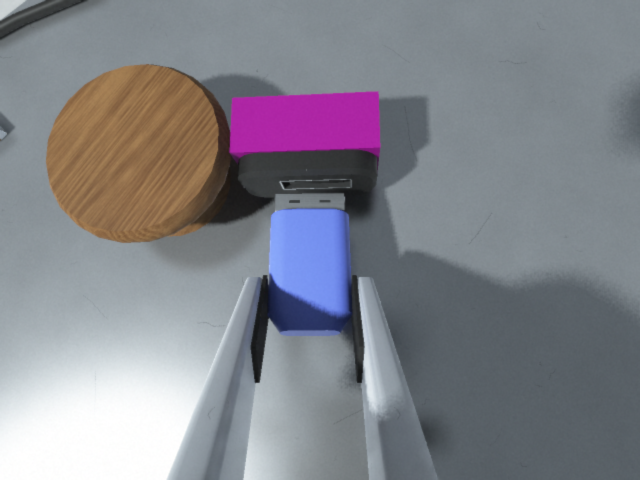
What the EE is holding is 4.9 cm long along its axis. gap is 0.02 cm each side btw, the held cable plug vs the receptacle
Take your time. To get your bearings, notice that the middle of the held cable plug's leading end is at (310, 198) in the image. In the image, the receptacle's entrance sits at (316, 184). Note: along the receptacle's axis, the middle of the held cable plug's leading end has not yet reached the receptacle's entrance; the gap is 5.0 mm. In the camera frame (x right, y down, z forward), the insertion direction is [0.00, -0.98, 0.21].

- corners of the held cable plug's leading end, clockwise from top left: (275, 193), (344, 192), (343, 203), (277, 203)
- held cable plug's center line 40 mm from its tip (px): (309, 305)
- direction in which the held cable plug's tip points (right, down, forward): [-0.01, -0.91, 0.40]
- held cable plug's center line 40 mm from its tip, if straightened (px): (309, 309)
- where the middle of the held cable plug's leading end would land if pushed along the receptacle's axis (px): (310, 185)
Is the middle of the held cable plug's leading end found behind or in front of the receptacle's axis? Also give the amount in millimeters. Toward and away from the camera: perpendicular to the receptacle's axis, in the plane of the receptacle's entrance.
behind, 1.1 mm
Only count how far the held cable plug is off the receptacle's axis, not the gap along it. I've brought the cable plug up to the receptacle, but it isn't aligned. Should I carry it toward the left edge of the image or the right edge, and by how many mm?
The right edge, 2.3 mm
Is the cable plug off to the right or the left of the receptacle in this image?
The left
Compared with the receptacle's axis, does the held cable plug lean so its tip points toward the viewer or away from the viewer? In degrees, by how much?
away, 12°
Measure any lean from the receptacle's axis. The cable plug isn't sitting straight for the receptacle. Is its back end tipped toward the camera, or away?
Toward
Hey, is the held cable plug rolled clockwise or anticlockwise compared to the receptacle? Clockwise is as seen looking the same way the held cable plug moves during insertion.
clockwise
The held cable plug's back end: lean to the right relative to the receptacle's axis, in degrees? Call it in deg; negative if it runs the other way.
0
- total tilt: 12°
